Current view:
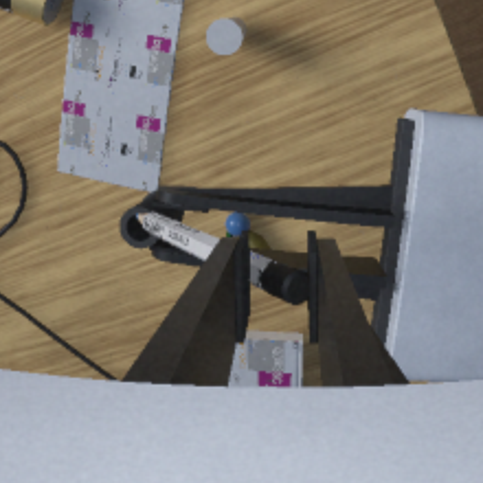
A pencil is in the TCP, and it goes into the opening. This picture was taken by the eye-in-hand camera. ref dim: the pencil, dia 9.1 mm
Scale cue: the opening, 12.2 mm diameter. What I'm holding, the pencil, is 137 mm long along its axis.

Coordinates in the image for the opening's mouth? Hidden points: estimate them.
(139, 228)

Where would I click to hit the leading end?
(137, 215)

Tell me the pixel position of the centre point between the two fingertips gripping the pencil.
(278, 271)

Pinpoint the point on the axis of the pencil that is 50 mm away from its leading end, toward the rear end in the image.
(177, 234)

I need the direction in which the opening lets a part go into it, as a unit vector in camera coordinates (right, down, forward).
[0.04, 0.00, 1.00]

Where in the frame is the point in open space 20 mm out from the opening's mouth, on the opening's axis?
(125, 238)

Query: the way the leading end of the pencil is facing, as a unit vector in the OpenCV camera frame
[-0.53, 0.04, 0.85]

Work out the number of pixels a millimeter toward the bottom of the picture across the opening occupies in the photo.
2.2

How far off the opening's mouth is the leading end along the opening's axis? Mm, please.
Hard to tell from this far: probably 0 to 10 mm. A closer look would settle it.

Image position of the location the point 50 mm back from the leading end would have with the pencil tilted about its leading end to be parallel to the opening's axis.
(97, 241)

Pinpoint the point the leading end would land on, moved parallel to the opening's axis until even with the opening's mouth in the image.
(138, 214)

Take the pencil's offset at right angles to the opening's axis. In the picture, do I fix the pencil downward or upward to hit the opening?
Fix it downward in the picture.

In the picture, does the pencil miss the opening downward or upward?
It misses upward in the picture.

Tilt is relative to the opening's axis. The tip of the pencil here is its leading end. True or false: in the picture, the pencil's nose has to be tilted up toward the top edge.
True

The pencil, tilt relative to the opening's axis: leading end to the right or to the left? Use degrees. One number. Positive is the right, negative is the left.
-34

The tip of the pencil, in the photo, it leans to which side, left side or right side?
left
